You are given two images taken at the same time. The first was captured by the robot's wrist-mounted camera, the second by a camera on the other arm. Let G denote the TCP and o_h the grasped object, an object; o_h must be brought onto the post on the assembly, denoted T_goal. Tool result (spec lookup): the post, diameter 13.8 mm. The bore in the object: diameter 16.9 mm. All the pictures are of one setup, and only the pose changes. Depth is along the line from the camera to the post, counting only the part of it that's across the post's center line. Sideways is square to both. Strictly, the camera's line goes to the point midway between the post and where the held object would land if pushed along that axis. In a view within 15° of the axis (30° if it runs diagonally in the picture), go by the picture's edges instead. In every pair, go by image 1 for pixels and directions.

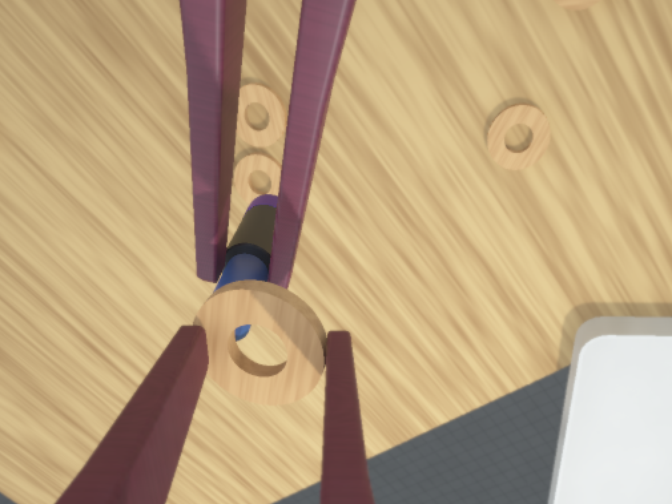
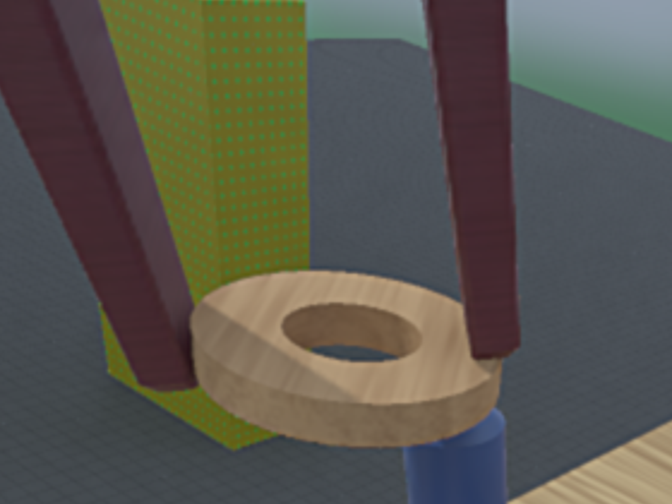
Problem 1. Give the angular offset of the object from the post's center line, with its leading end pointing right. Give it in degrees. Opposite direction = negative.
+7
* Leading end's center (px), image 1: (263, 340)
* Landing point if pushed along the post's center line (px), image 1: (267, 330)

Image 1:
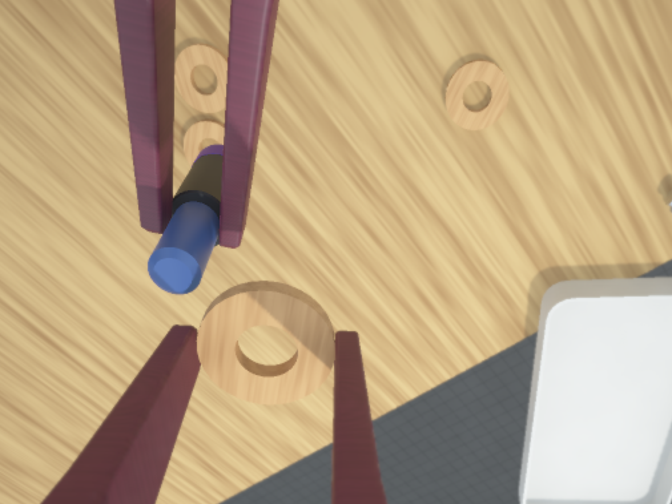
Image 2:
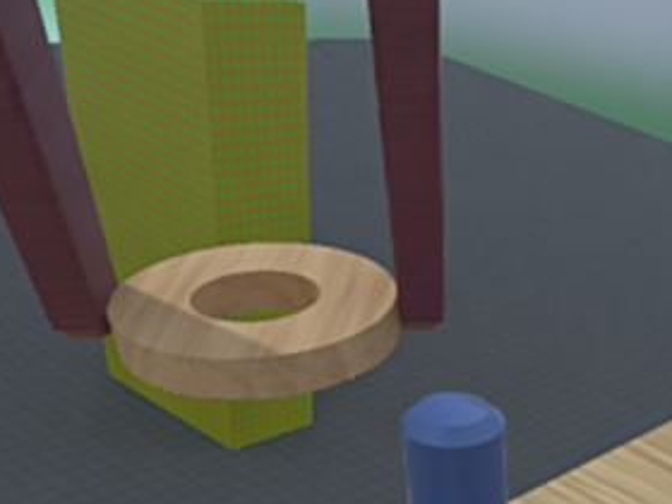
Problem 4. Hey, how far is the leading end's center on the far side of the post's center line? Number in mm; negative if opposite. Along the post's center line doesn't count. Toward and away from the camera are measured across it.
+8
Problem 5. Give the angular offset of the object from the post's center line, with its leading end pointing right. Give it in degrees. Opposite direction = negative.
-1
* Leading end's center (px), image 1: (268, 340)
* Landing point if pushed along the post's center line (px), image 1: (269, 333)

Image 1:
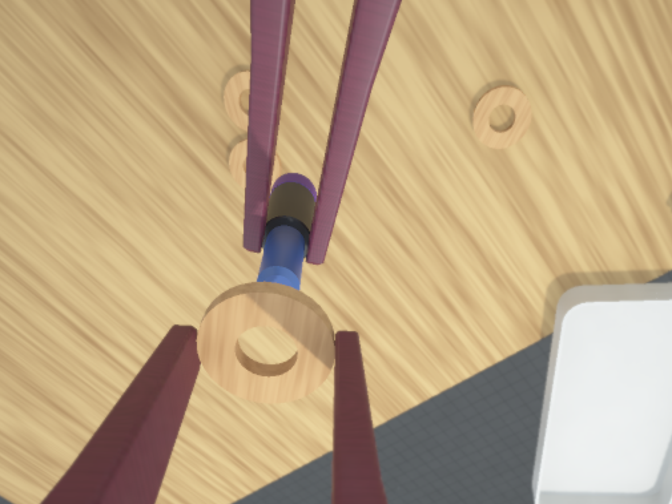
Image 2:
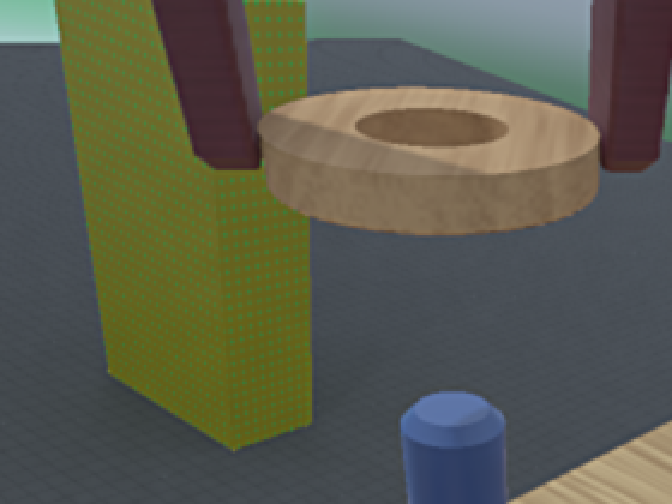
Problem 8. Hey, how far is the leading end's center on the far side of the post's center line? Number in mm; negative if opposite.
0
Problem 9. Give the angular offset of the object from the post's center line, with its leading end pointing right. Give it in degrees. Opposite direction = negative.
0
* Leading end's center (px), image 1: (268, 340)
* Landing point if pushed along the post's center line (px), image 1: (277, 288)

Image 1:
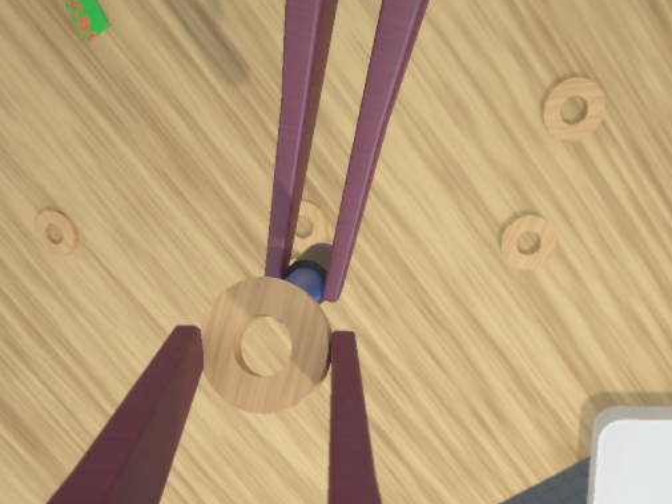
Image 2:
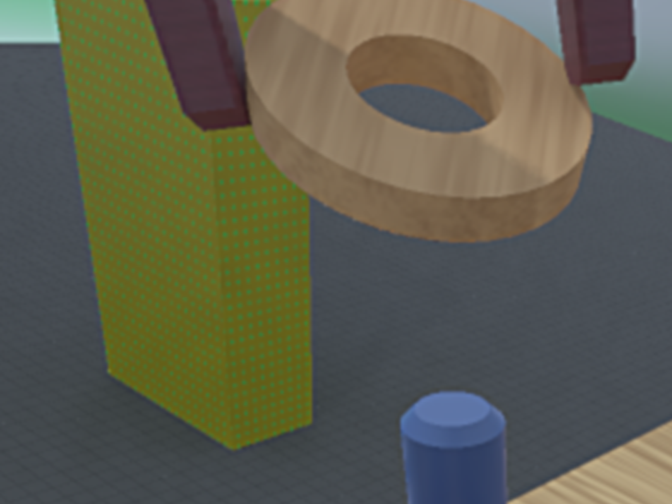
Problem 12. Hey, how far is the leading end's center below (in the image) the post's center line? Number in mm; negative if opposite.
+3
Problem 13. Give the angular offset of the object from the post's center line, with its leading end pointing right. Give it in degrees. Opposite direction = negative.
+7
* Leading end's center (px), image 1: (269, 346)
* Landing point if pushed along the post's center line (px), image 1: (292, 315)

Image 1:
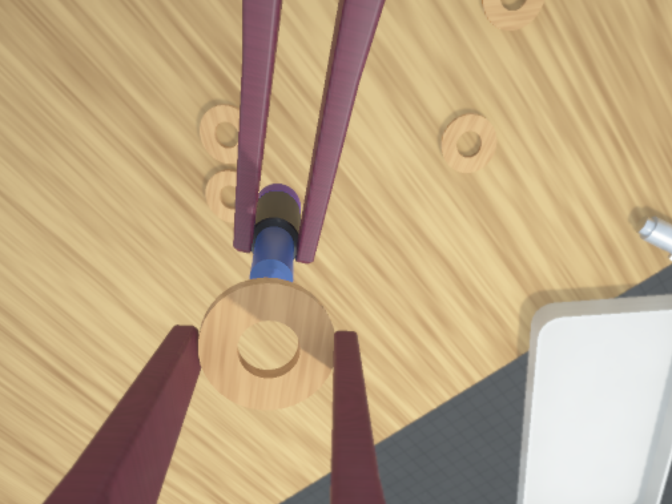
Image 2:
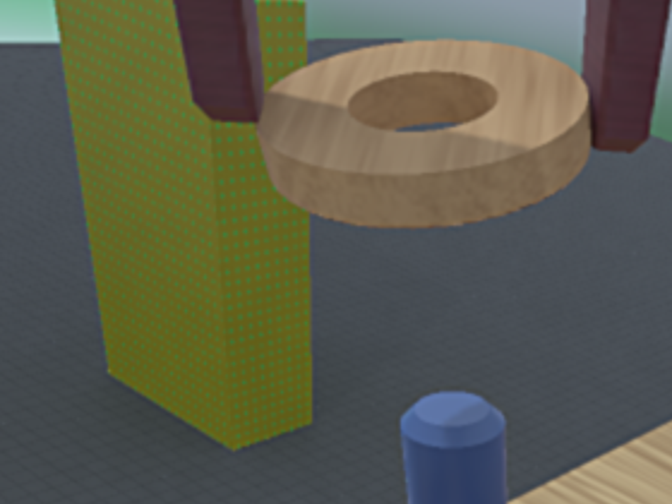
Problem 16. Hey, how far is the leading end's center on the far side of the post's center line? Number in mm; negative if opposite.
+4
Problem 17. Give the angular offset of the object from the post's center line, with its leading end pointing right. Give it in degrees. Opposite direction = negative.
-5
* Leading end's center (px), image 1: (268, 342)
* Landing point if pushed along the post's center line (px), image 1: (272, 294)

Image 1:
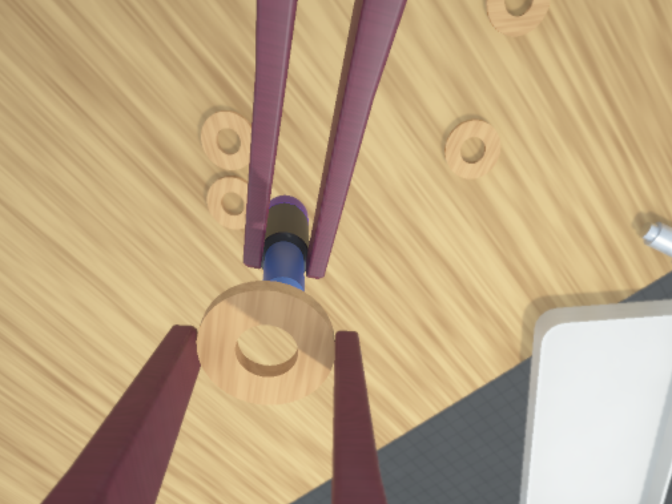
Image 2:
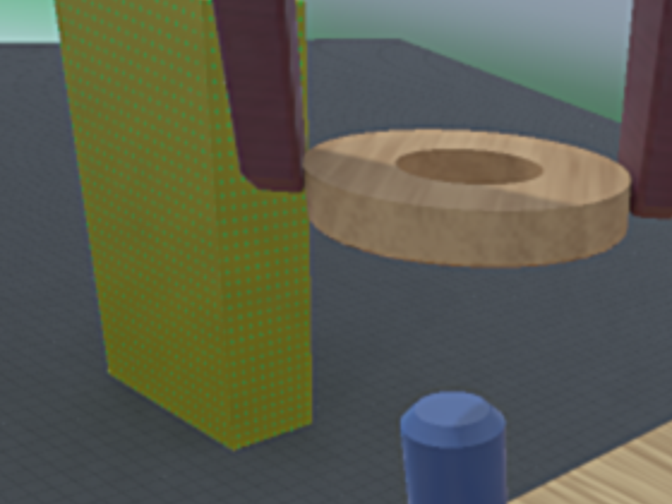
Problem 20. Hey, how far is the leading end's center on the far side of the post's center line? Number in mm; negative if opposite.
+1
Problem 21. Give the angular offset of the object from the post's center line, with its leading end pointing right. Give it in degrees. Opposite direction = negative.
+2
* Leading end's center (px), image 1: (268, 340)
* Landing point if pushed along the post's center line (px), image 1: (270, 301)
